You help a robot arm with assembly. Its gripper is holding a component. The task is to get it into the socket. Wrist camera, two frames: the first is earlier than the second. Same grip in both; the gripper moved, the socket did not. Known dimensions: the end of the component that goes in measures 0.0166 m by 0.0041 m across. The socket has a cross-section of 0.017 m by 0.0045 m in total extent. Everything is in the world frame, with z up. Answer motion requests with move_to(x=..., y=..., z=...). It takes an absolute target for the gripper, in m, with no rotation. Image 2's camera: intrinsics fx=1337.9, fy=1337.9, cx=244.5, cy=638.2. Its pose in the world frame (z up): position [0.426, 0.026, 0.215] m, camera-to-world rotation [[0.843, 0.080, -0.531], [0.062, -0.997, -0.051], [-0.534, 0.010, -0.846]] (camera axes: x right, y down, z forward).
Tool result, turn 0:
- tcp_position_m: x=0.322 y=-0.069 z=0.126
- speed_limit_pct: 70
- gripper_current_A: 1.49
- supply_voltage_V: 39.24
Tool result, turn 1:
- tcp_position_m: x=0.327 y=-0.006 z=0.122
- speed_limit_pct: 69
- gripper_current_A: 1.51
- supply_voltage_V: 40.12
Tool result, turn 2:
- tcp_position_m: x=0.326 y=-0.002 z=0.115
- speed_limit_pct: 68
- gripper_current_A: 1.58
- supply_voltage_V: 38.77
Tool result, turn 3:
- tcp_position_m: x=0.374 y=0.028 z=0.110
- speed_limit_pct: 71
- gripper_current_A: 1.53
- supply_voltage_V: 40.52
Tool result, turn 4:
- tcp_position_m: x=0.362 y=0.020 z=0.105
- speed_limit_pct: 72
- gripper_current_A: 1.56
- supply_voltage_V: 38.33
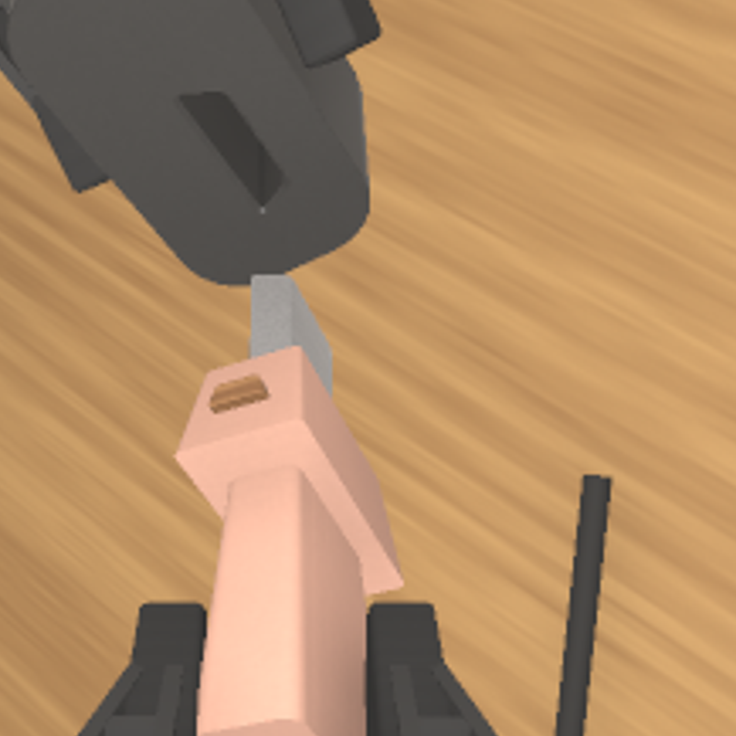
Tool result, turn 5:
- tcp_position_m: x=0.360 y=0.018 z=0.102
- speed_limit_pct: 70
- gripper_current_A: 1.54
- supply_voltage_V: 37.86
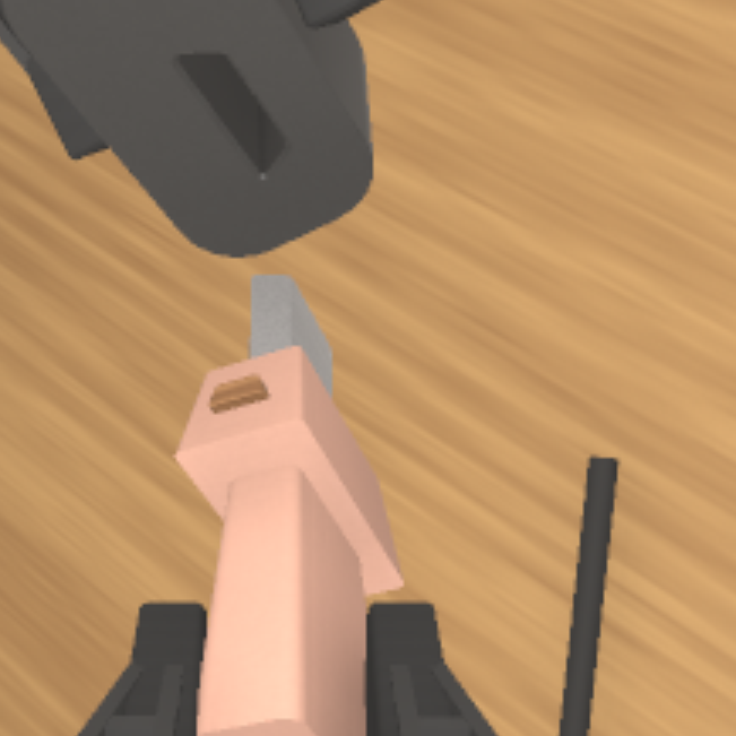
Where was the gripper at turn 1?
x=0.327 y=-0.006 z=0.122
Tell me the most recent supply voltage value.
37.86 V
